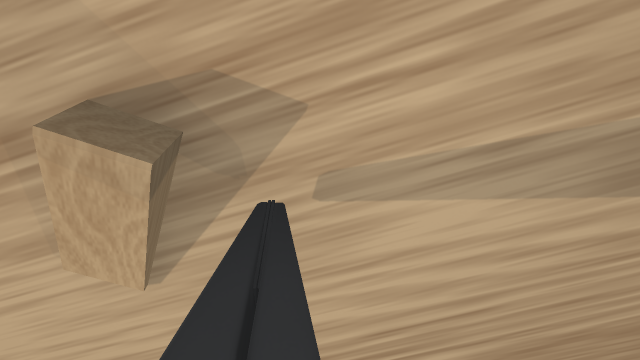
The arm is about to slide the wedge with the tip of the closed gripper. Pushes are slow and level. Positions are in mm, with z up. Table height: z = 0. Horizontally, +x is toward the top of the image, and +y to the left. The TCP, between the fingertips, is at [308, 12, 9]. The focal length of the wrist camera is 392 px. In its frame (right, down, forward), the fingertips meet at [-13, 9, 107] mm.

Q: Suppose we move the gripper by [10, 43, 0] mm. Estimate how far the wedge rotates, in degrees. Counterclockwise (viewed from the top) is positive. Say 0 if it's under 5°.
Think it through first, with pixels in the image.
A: The push goes from [272, 212] to [105, 180].
In the image, it goes mostly left.
The center of mass is at [112, 195]. Projected to the push's height, it's at [109, 198].
The push's line passes above the center of mass.
Pushing left, above the center of mass, turns it counterclockwise.
Answer: 26
